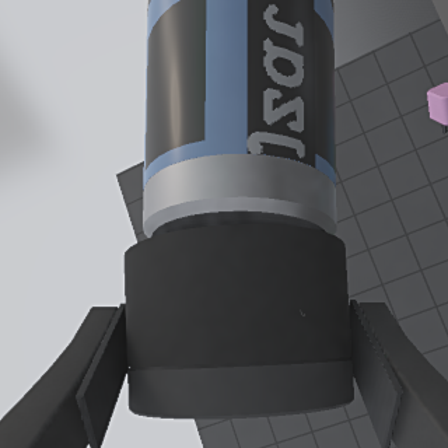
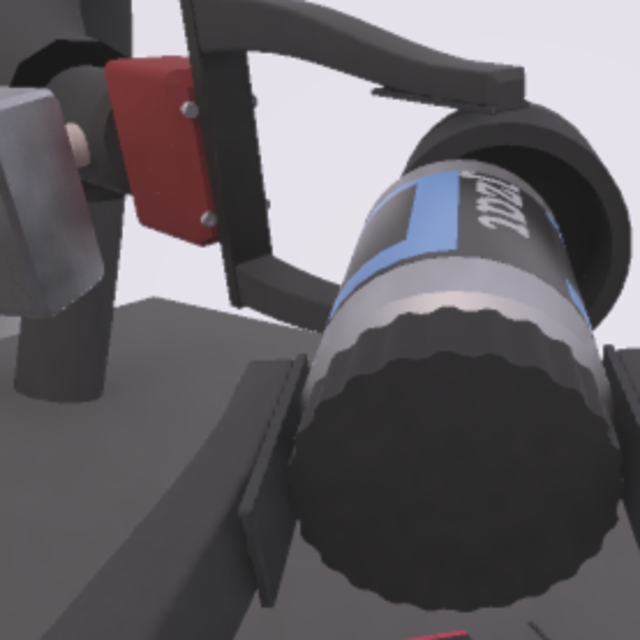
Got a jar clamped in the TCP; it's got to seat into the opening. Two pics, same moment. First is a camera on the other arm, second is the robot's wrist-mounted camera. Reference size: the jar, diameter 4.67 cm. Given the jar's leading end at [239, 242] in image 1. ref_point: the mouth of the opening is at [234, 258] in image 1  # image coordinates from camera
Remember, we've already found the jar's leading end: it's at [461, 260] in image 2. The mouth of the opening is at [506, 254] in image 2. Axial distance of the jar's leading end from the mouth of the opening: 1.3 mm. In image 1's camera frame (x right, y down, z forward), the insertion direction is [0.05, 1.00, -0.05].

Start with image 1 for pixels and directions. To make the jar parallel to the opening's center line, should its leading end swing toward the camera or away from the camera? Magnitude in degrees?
Away, 1°
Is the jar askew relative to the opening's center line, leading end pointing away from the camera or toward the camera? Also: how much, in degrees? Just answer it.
Toward, 1°
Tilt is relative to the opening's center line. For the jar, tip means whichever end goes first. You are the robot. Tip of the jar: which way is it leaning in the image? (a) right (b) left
b
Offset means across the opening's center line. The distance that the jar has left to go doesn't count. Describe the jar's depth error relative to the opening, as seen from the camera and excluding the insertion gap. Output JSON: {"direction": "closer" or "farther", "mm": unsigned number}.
{"direction": "closer", "mm": 10}
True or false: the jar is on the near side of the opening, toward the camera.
True
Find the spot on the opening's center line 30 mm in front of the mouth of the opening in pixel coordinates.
[229, 149]
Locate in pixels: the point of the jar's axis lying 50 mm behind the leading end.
[240, 50]
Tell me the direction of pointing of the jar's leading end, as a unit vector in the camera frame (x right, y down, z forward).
[0.00, 1.00, -0.08]
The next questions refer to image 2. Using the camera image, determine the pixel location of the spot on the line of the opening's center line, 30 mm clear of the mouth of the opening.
[510, 304]
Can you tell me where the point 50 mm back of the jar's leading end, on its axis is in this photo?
[459, 371]
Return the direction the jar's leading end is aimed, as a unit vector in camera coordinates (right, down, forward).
[-0.03, -0.53, 0.85]
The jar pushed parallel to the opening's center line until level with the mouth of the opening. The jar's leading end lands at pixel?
[461, 258]
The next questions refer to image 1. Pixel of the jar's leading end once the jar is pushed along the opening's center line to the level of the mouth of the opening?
[239, 247]
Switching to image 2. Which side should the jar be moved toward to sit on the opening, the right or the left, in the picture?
right
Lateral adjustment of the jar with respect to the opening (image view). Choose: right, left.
Right
